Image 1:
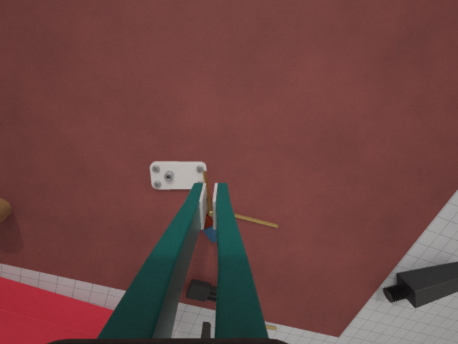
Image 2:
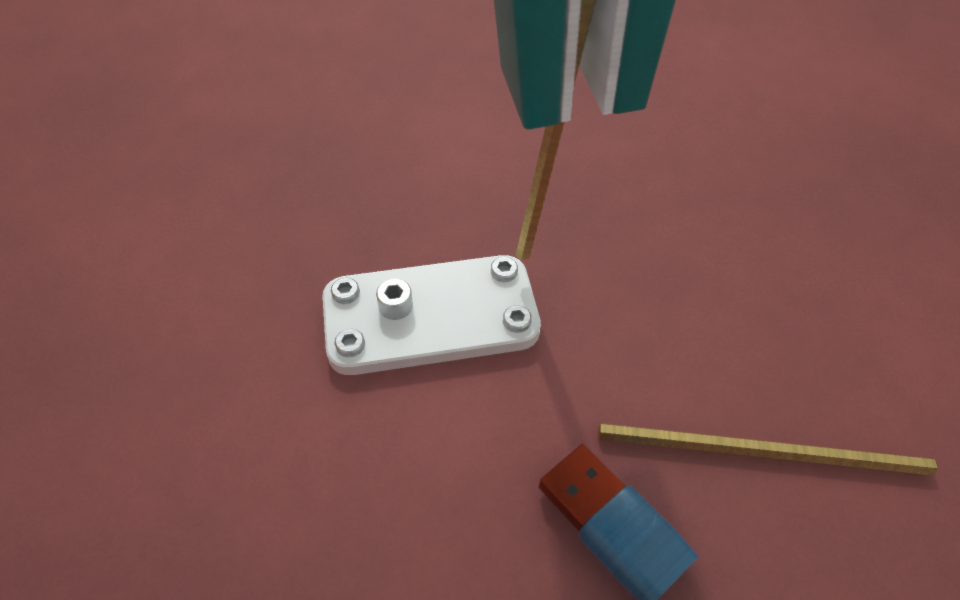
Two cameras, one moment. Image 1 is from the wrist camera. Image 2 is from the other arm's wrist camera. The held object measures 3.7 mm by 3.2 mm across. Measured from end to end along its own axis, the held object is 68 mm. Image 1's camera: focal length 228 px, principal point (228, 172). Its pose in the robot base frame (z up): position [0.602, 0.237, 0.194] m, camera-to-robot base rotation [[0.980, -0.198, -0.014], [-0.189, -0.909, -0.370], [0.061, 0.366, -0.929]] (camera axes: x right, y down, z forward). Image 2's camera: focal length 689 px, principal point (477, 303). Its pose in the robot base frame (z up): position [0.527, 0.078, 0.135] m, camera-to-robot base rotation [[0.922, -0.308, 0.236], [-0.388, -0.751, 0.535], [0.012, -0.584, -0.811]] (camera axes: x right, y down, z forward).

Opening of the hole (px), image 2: (393, 291)
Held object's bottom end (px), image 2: (523, 255)
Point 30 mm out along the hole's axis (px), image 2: (380, 197)

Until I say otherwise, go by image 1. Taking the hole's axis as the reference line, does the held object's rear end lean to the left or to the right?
Right

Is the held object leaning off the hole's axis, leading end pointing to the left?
Yes
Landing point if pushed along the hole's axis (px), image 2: (522, 256)
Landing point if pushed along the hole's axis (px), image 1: (204, 171)

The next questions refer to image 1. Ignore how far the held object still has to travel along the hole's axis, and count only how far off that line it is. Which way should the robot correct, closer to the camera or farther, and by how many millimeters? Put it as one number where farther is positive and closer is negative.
+14 mm

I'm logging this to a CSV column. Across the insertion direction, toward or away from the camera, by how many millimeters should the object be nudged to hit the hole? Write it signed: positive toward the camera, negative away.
-14
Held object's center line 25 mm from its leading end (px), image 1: (206, 184)

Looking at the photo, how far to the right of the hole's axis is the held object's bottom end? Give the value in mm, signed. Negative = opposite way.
28
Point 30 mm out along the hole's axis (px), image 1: (160, 192)

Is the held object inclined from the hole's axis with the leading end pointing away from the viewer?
Yes
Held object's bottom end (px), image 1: (204, 172)
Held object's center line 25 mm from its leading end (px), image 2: (542, 175)
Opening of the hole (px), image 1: (168, 177)
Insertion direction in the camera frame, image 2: [-0.01, 0.58, 0.81]
